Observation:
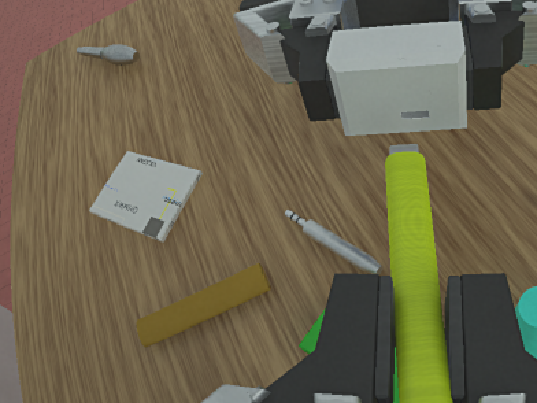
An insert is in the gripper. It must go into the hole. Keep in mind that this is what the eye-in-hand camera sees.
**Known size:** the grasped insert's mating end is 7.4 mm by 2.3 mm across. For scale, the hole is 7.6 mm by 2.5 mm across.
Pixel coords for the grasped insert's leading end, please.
[403, 148]
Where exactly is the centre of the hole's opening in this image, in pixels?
[415, 115]
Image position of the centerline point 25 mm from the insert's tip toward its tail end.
[409, 210]
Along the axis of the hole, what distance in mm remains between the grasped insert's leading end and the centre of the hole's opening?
10.9 mm
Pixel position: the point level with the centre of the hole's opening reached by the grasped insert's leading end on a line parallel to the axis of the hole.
[404, 119]
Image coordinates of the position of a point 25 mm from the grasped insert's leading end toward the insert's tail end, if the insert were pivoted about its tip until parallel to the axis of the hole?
[403, 227]
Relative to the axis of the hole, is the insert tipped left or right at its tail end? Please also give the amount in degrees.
right, 3.2 deg
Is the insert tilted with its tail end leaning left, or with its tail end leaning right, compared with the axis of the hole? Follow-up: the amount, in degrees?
right, 3.2 deg
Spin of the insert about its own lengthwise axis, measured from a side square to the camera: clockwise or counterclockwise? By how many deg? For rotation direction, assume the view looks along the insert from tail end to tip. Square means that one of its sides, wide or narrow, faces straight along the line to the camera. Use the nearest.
clockwise, 1.5 deg
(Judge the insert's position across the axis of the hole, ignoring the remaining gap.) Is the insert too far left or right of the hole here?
left
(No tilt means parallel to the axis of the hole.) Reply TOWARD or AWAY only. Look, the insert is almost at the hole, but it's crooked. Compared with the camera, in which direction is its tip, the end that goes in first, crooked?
AWAY
